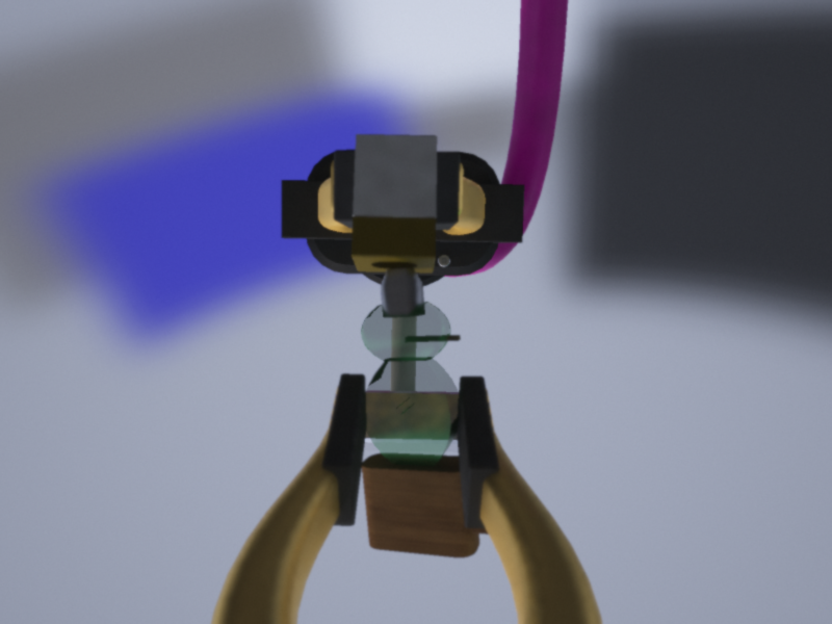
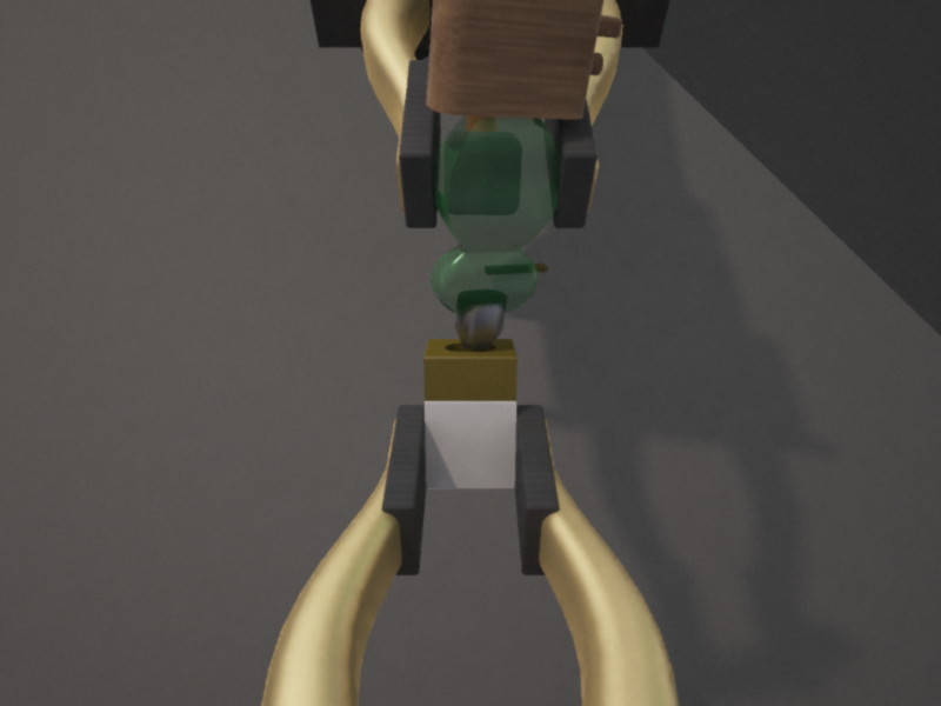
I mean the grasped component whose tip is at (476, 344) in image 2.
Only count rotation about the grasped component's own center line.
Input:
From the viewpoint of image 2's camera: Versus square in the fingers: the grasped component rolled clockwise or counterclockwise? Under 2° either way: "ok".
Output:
counterclockwise

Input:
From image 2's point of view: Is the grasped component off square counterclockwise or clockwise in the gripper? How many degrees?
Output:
19° counterclockwise

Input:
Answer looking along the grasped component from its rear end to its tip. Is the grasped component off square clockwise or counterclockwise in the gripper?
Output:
counterclockwise

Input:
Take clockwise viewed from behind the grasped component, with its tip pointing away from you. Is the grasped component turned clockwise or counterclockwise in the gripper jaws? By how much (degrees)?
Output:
19° counterclockwise
